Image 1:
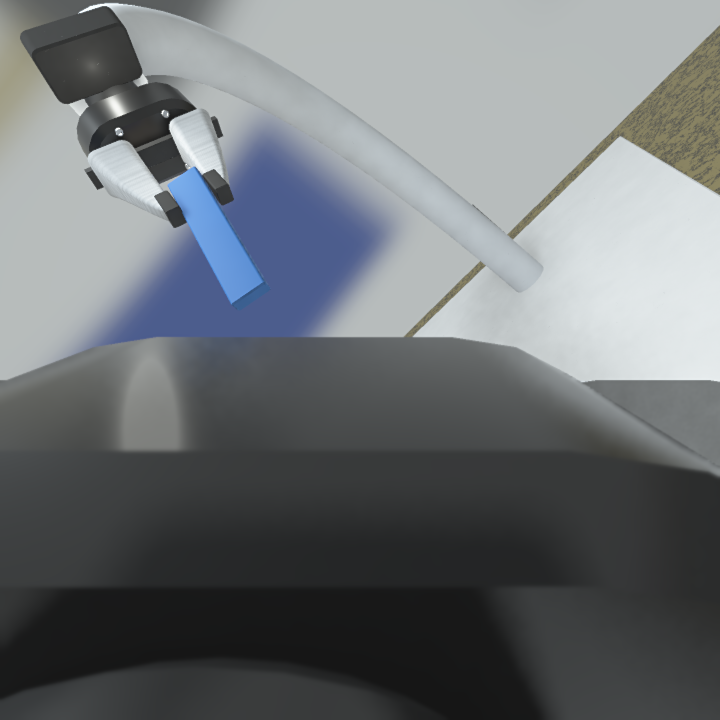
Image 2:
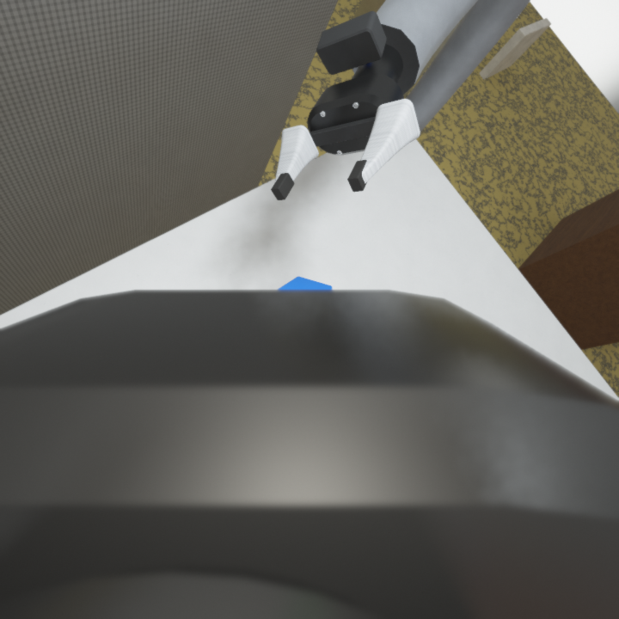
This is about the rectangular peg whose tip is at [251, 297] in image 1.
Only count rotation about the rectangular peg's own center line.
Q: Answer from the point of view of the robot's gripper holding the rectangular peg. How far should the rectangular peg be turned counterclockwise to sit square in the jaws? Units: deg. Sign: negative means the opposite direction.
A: 16
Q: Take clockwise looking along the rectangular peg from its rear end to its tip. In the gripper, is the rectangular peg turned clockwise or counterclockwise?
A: clockwise
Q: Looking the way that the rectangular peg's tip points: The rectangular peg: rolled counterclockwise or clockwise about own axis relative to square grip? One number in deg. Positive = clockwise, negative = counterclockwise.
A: 16
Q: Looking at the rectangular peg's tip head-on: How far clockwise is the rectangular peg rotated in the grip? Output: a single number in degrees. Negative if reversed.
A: -16
